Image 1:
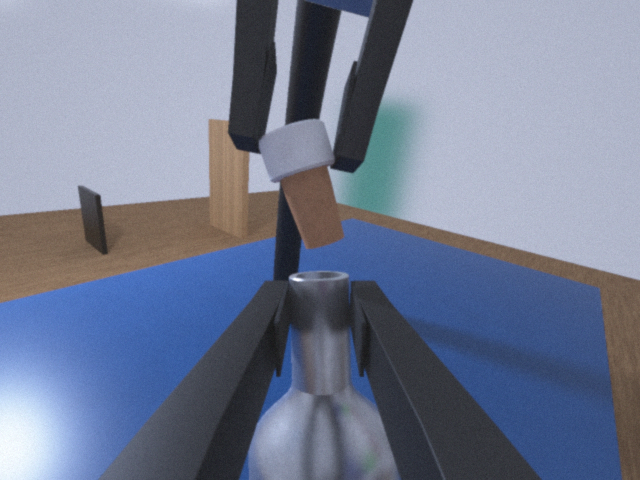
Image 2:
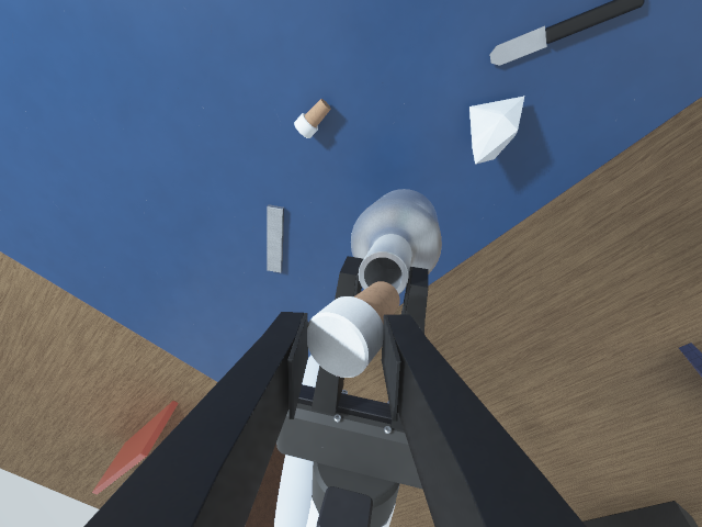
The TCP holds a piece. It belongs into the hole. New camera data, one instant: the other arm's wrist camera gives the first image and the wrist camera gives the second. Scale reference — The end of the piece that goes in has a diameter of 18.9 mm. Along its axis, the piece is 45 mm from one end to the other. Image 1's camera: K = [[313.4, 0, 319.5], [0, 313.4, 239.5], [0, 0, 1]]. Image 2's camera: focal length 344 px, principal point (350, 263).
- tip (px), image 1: (325, 242)
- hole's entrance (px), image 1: (319, 275)
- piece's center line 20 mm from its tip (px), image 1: (310, 194)
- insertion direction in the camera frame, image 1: [0.03, 1.00, 0.04]
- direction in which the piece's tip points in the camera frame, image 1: [0.30, 0.94, 0.14]
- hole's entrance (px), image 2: (382, 275)
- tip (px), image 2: (383, 297)
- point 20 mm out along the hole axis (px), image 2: (377, 289)
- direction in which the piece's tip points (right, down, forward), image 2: [0.47, -0.31, 0.82]
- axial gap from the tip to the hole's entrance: 14.1 mm
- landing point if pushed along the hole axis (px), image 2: (386, 287)
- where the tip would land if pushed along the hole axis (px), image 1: (326, 277)

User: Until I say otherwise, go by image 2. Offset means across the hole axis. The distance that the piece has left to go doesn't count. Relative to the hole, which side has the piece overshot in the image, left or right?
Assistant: Right

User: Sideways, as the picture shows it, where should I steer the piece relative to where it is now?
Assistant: Further left

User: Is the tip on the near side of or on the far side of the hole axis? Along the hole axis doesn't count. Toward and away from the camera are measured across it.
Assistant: far side

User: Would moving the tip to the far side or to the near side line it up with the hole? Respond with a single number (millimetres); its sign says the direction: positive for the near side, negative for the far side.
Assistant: 5.1

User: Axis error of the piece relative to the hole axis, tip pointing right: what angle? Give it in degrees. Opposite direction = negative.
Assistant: 14.6

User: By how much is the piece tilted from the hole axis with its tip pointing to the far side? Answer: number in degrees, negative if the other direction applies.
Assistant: -8.9

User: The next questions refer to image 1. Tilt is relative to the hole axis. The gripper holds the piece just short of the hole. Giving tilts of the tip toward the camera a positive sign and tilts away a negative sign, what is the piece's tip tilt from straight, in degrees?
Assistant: -6.4°
